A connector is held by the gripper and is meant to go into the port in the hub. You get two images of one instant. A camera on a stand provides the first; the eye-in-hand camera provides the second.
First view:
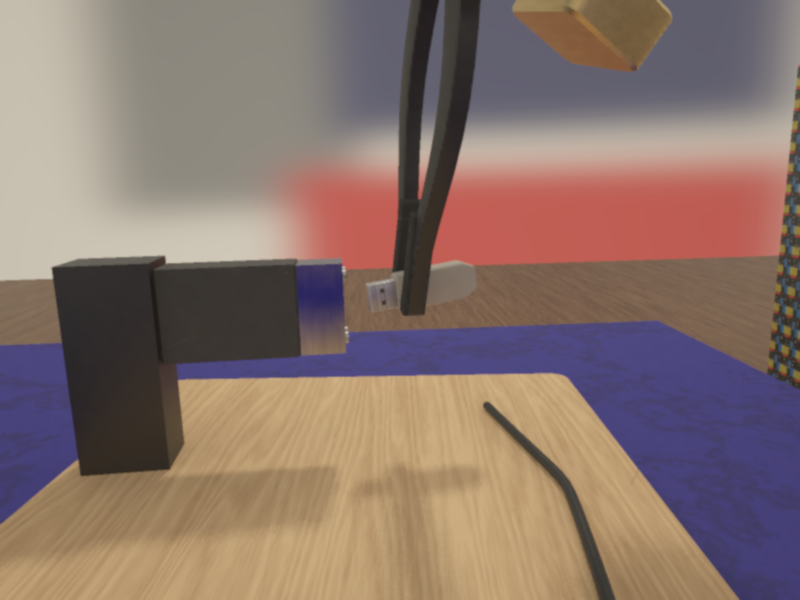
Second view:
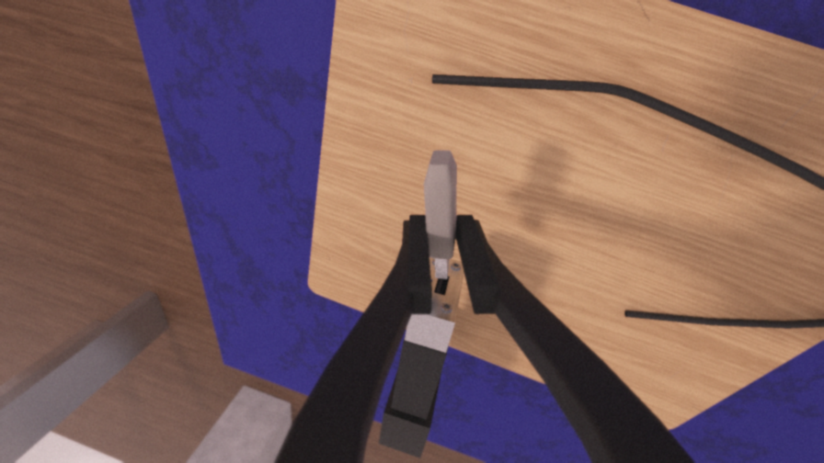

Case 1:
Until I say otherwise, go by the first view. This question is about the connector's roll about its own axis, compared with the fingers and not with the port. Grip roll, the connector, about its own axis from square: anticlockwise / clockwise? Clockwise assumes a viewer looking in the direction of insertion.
Clockwise
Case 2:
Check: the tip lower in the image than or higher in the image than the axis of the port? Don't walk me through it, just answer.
Higher
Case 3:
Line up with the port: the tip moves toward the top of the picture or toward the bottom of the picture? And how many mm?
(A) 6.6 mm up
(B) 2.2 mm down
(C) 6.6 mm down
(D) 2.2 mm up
B
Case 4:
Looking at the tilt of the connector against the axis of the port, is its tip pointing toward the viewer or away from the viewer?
Toward
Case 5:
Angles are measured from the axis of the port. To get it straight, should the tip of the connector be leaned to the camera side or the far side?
Lean it 9° to the far side.
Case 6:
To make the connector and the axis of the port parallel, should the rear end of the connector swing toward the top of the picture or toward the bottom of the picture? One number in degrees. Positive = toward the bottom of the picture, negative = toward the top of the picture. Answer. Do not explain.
+9
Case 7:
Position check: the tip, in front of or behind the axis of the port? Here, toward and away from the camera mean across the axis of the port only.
Behind
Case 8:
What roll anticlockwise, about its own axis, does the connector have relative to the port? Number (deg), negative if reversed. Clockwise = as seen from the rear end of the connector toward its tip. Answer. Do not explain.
+4
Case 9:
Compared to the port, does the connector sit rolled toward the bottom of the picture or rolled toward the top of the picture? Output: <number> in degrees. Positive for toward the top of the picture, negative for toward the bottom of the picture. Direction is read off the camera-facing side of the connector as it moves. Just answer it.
-4
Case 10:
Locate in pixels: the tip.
(368, 298)
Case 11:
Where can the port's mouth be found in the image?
(343, 304)
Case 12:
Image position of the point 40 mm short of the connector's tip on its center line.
(456, 279)
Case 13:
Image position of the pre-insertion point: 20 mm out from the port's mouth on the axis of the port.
(391, 302)
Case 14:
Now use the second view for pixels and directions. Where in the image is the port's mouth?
(442, 284)
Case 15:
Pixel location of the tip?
(443, 267)
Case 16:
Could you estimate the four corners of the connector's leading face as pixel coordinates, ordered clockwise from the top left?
(439, 256), (450, 257), (447, 279), (435, 278)
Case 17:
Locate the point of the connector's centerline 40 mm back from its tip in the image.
(441, 180)
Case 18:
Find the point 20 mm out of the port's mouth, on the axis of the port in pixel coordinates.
(451, 246)
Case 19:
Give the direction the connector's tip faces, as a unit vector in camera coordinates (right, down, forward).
[0.07, 0.78, 0.62]
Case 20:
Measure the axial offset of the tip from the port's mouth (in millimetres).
10.5 mm
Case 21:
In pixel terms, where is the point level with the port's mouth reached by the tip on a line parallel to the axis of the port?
(438, 286)
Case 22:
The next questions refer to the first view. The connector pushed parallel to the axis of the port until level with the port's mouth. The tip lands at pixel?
(343, 299)
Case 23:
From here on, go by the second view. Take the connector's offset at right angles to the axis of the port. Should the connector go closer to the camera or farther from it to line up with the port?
Farther
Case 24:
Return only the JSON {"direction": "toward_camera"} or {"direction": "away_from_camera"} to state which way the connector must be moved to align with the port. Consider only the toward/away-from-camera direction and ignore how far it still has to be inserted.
{"direction": "away_from_camera"}
